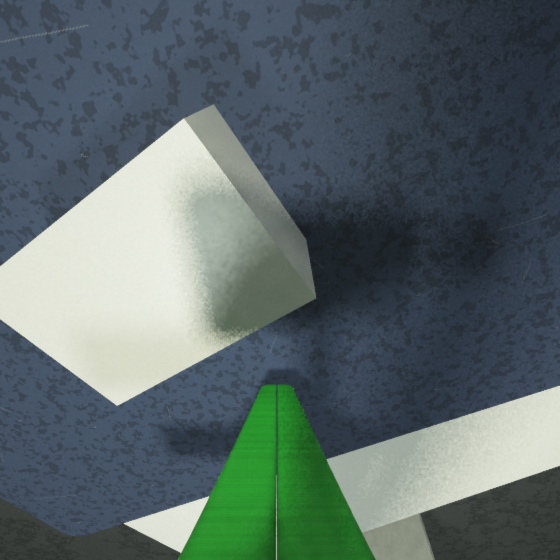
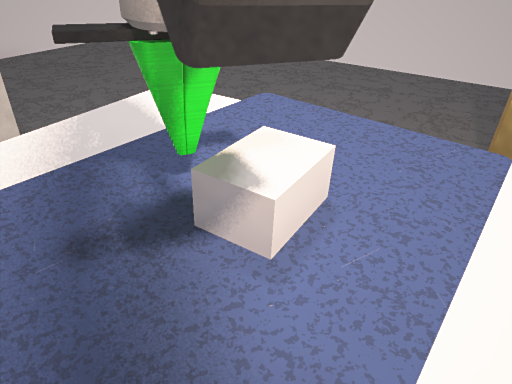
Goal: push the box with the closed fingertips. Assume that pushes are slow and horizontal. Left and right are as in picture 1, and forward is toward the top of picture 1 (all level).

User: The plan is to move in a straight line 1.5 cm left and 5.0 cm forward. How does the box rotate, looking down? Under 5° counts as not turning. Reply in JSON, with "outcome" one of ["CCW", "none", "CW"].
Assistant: {"outcome": "CCW"}

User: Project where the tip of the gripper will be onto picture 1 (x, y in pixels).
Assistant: (229, 274)

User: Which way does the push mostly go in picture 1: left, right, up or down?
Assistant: up

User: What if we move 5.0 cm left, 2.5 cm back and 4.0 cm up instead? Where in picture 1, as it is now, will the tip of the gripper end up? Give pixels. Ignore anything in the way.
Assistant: (121, 540)

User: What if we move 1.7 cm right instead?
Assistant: (320, 387)

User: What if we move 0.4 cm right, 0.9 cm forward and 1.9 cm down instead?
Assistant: (285, 337)

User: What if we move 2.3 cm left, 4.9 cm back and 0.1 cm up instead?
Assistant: (226, 465)

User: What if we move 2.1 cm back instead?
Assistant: (277, 423)
